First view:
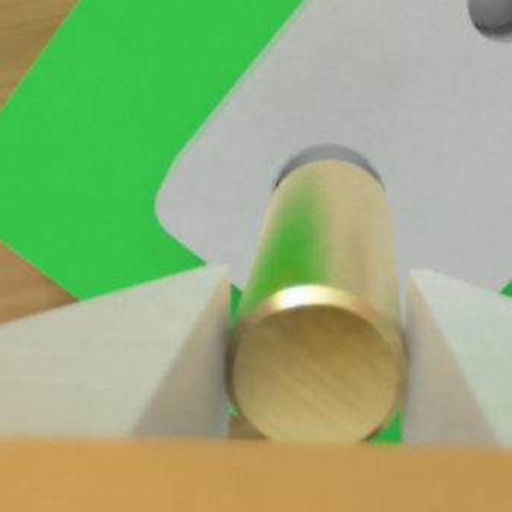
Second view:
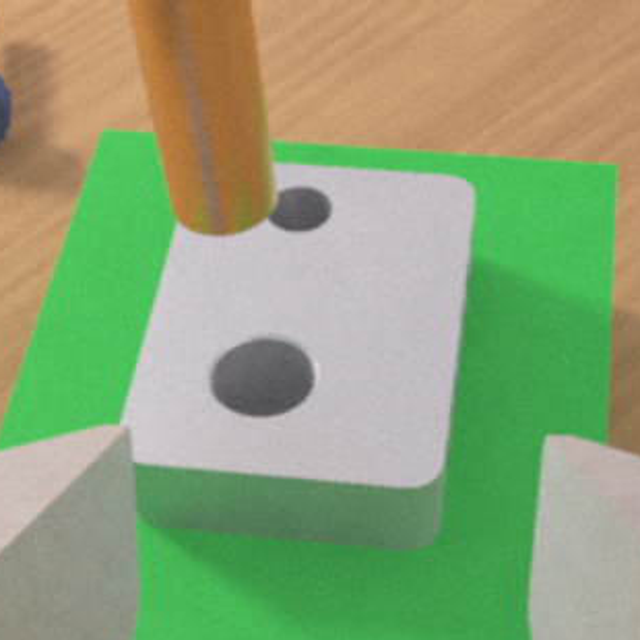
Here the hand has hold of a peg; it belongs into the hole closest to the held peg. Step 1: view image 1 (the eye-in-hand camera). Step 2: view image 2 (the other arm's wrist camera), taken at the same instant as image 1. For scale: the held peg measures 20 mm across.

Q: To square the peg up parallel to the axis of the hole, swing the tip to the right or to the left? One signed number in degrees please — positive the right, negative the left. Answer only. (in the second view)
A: -3
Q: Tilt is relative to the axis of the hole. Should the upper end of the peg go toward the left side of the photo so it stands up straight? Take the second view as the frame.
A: No
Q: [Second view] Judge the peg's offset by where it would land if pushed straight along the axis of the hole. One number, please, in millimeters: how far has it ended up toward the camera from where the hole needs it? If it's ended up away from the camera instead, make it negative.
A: -8.2 mm
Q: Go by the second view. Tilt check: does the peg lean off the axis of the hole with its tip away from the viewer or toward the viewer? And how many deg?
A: toward, 2°
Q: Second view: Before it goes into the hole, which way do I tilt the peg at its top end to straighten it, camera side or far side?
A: Camera side
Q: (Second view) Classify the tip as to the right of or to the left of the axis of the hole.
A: left
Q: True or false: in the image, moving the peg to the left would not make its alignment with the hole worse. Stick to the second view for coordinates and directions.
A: False
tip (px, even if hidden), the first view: (329, 220)
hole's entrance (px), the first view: (327, 202)
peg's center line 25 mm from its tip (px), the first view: (325, 268)
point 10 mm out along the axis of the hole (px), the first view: (327, 218)
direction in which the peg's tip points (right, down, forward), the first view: [0.04, -0.42, 0.91]
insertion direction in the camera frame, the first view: [0.01, -0.46, 0.89]
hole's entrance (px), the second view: (263, 374)
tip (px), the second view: (225, 204)
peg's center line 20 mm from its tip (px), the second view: (209, 114)
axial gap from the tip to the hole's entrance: 38.5 mm
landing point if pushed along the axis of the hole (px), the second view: (242, 347)
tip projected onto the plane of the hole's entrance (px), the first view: (329, 157)
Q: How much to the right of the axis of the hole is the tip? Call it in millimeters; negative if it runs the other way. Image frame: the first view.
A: 0.4
